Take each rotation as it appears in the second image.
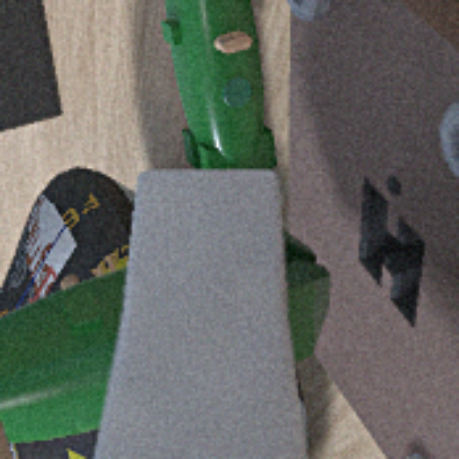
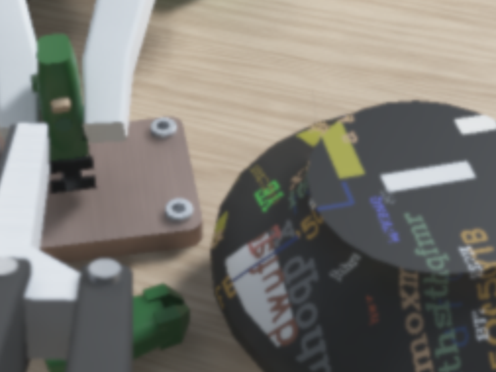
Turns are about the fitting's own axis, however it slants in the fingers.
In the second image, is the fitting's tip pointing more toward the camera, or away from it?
away
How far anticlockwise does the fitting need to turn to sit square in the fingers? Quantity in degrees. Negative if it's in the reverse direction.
-6
